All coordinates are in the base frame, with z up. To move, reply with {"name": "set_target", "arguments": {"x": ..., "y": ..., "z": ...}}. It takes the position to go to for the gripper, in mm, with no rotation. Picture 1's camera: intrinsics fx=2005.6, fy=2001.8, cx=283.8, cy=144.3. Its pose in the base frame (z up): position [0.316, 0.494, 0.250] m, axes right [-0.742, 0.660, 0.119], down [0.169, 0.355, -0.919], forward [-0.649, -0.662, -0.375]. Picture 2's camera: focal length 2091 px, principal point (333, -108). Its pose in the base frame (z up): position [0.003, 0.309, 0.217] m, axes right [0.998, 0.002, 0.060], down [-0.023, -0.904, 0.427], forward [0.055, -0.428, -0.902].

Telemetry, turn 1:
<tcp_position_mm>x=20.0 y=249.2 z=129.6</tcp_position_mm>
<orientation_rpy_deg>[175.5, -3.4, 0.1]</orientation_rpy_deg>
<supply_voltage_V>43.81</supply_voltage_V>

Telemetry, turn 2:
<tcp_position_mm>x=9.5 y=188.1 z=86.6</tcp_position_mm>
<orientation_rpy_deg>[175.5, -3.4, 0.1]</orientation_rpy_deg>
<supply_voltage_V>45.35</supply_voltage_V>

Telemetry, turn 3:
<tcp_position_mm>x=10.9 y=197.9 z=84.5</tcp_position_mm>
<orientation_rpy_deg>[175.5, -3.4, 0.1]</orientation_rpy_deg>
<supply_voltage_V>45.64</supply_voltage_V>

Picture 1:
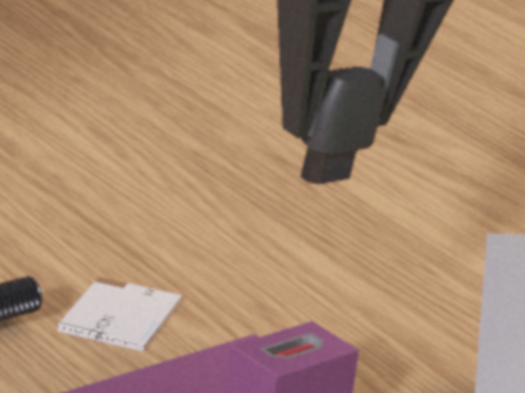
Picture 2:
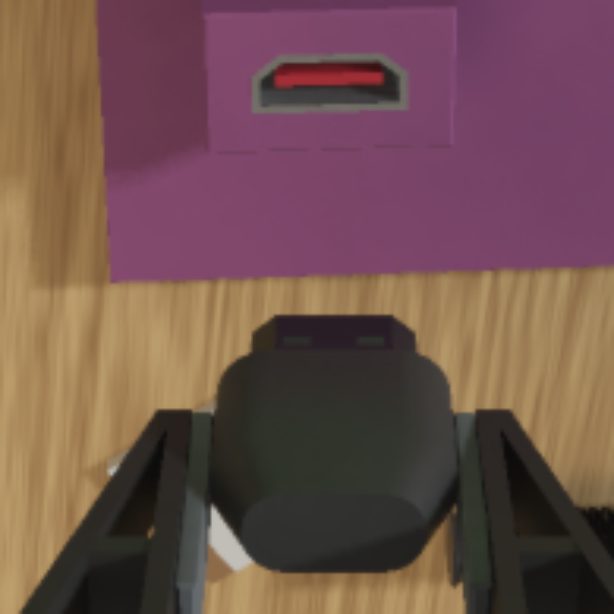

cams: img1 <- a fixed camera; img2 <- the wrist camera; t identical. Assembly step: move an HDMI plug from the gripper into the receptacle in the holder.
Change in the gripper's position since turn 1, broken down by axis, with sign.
x=-9.1 y=-51.3 z=-45.1
